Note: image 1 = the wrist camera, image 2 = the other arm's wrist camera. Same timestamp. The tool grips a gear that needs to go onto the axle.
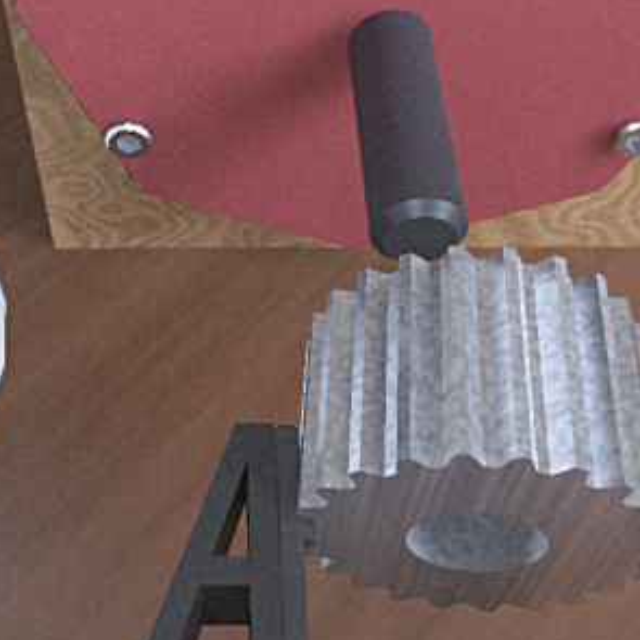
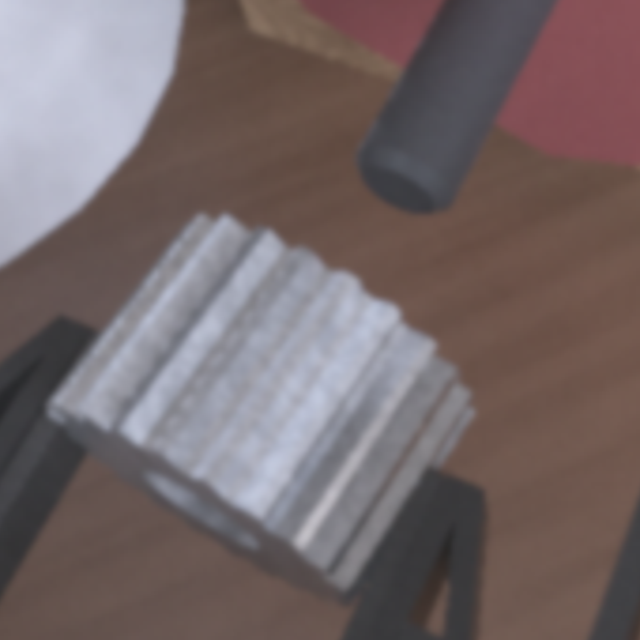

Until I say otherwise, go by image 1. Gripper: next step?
Swing the gear's tail end 6.4 deg right, pivoting on its leading end. Move the gear 3.1 mm left and 4.1 mm to the far side. Then slide it straight on.
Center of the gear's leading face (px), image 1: (468, 348)
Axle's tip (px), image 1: (420, 240)
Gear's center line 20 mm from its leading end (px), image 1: (476, 543)
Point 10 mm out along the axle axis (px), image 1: (431, 314)
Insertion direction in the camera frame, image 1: [0.01, -0.79, 0.61]
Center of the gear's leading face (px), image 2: (328, 324)
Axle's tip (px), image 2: (398, 191)
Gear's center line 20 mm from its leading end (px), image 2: (200, 509)
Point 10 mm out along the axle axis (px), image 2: (353, 273)
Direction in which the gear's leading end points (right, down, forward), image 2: [0.49, -0.78, 0.39]
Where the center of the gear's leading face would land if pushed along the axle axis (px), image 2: (410, 173)
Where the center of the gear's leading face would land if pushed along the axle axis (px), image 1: (444, 212)
